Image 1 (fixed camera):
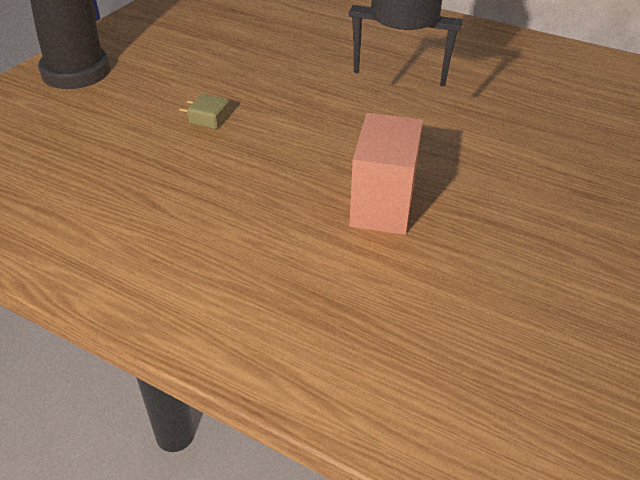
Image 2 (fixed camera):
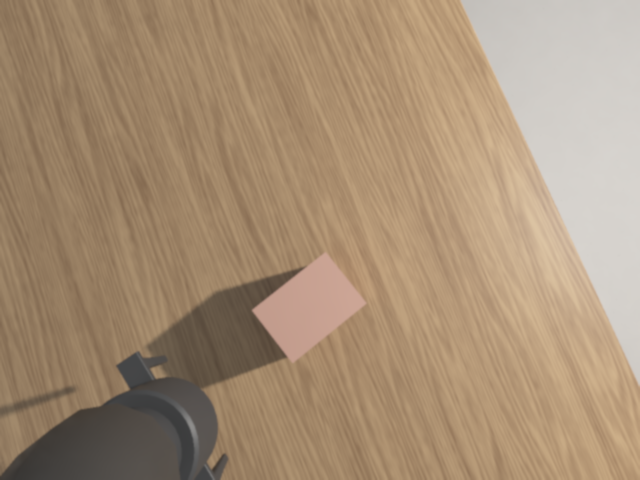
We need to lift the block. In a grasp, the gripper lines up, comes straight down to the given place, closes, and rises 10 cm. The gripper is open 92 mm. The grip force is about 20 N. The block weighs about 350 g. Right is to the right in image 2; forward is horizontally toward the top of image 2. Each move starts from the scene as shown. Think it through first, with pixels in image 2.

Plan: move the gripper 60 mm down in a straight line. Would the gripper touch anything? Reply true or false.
Path of the gripper's tip: (194, 407) to (210, 395)
Height above the table: 75 mm to 15 mm
Nothing is in the way.
Answer: false

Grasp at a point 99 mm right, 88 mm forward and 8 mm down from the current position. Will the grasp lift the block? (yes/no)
Open fingertips: (282, 262) and (339, 347)
Their height above the table: 67 mm
Way in: clear.
The fingers overlap it by 16 mm from their tips.
Width at the pads: 57 mm
Once gripped, the pads press on it about 5° from head-on.
Weight: about 350 g
Center of mass: (310, 306), 2 mm horizontally from the middle of where it's gripped
The pads can hold that.
Answer: yes

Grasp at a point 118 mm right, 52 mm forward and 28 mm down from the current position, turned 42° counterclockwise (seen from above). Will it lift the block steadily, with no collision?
Open fingertips: (283, 331) and (379, 355)
Their height above the table: 47 mm
Way in: a finger hits the block at (274, 333).
Answer: No

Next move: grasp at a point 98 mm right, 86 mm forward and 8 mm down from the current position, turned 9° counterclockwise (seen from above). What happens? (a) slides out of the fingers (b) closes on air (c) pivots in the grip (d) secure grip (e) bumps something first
Open fingertips: (274, 269) and (344, 344)
Their height above the table: 67 mm
Way in: clear.
The fingers overlap it by 17 mm from their tips.
Width at the pads: 57 mm
Once gripped, the pads press on it about 5° from head-on.
Weight: about 350 g
Center of mass: (310, 306), 1 mm horizontally from the middle of where it's gripped
The pads can hold that.
Answer: d

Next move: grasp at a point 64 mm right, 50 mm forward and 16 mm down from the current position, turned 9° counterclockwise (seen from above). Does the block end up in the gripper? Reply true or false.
Open fingertips: (237, 309) and (306, 385)
Their height above the table: 59 mm
Way in: clear.
Between the pads: nothing. They close 5 mm to the side of it.
Answer: false
